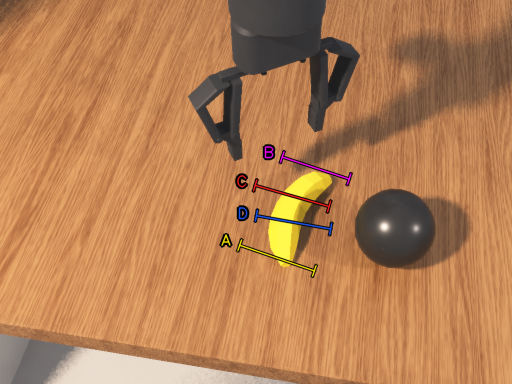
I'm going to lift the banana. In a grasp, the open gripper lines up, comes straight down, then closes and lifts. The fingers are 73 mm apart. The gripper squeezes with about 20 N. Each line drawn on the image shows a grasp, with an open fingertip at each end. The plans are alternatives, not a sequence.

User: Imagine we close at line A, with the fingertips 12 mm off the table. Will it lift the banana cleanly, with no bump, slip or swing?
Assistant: No.

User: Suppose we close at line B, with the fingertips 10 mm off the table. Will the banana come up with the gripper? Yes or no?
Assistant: No
